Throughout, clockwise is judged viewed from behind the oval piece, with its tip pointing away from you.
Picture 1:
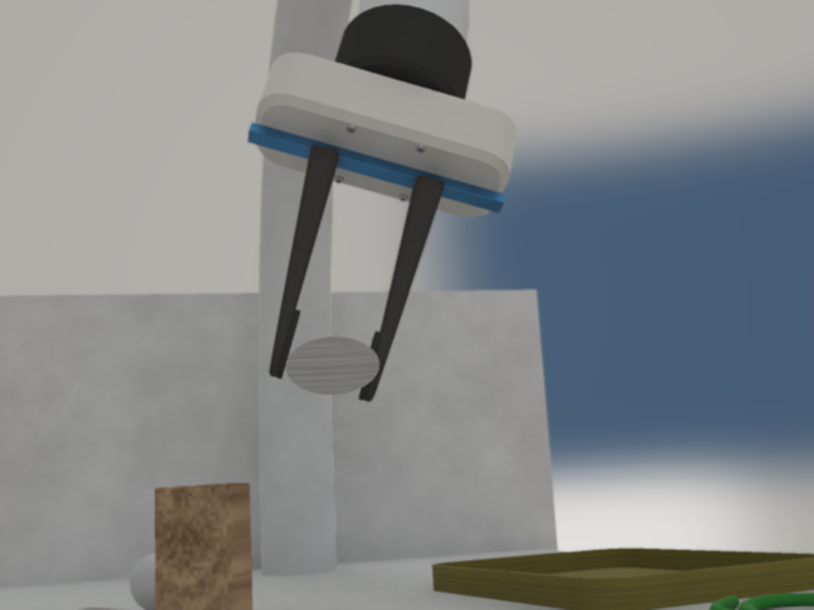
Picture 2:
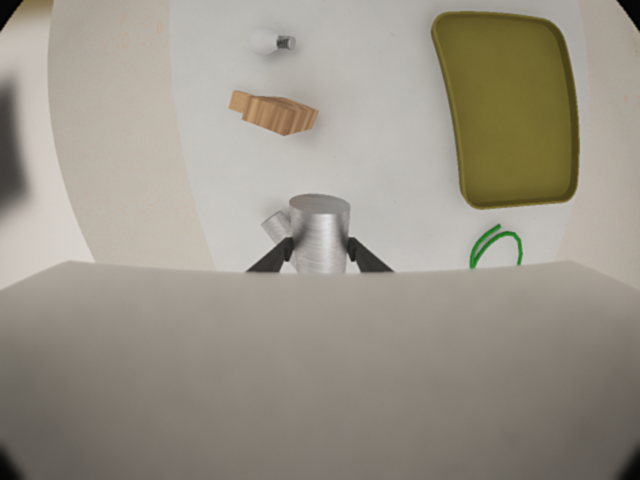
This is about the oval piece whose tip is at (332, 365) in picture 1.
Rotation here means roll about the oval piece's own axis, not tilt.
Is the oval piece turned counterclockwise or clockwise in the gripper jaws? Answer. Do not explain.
clockwise
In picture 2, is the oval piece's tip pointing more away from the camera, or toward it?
away
